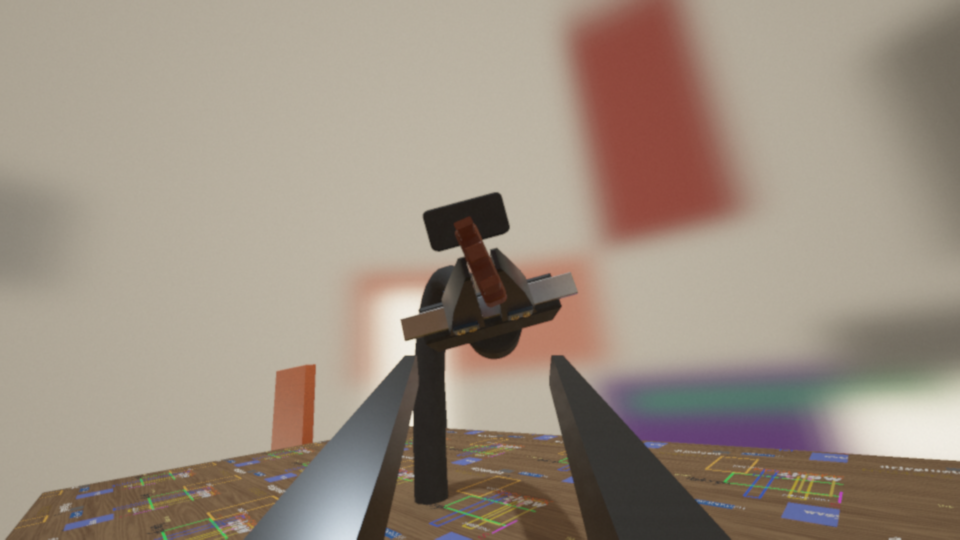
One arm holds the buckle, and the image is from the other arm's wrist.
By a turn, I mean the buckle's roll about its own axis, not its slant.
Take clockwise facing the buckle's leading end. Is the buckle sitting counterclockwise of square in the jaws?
Yes
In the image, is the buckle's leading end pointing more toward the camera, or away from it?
Toward
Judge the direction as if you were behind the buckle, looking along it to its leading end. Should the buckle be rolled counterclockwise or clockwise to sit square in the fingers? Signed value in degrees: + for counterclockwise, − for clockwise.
+8
